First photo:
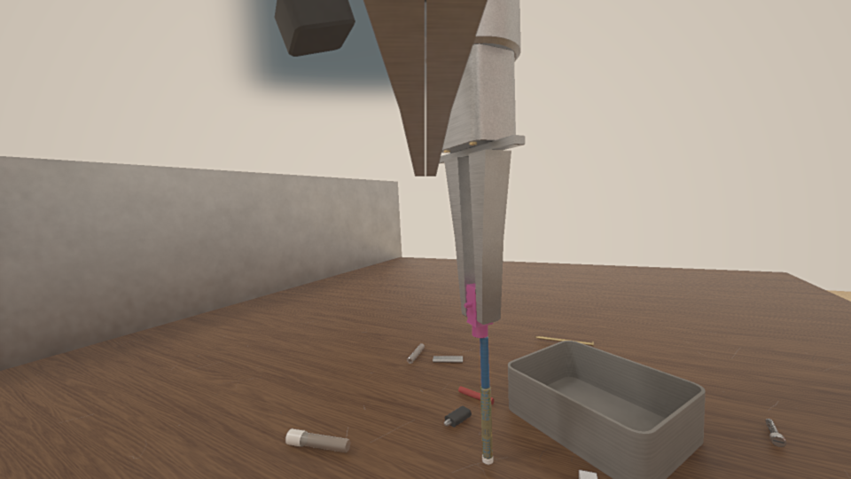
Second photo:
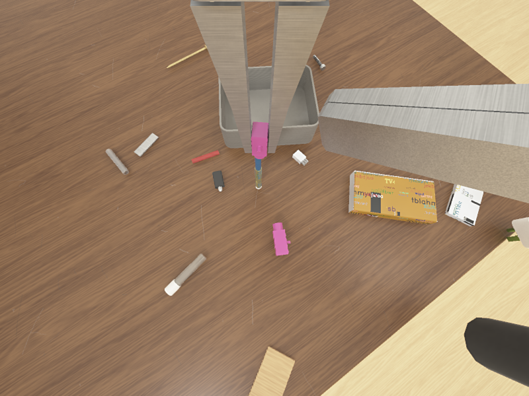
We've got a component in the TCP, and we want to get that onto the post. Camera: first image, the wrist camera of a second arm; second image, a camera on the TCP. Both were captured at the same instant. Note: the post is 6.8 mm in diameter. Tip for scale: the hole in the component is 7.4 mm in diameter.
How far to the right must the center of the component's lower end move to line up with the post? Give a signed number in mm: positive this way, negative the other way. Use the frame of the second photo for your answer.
-1.8
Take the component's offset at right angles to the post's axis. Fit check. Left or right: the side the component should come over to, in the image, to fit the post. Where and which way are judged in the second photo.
Left
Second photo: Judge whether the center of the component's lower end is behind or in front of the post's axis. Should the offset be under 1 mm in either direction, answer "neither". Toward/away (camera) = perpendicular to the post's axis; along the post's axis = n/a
In front
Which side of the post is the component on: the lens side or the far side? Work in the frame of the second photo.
the lens side
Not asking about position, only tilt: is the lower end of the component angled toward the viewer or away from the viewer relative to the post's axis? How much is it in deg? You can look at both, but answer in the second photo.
1° toward
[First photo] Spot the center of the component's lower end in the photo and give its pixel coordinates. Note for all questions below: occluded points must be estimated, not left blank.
(480, 335)
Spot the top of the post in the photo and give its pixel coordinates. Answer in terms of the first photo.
(483, 336)
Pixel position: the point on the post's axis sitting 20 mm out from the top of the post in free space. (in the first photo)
(483, 312)
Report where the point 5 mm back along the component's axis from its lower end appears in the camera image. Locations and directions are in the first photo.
(480, 328)
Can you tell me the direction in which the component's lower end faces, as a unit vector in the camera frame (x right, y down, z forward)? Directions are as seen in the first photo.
[0.03, 0.99, 0.10]
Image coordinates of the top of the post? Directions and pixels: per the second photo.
(257, 150)
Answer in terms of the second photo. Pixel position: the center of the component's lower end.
(259, 153)
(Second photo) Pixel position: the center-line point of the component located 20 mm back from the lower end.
(259, 142)
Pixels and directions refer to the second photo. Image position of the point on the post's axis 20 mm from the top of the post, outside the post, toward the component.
(257, 139)
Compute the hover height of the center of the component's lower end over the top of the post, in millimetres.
2.9
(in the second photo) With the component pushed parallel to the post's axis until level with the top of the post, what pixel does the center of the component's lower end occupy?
(259, 155)
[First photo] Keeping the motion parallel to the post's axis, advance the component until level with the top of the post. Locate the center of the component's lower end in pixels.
(480, 338)
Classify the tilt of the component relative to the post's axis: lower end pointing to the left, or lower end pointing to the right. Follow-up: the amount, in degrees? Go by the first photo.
1° left
